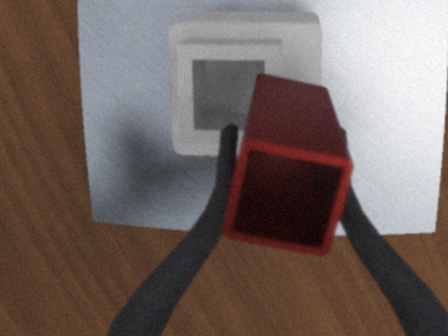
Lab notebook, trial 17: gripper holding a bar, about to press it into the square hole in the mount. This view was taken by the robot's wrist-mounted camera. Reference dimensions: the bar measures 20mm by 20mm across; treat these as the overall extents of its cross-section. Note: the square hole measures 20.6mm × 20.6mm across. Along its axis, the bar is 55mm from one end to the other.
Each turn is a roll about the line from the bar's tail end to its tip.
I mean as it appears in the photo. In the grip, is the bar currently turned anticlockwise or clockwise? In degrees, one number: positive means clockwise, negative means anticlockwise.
13
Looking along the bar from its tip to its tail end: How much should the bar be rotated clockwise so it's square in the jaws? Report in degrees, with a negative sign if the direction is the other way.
13
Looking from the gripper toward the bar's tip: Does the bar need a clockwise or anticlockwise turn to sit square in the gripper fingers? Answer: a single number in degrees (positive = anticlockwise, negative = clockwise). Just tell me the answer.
13
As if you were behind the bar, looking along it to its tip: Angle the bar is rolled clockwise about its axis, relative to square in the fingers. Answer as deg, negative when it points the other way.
13
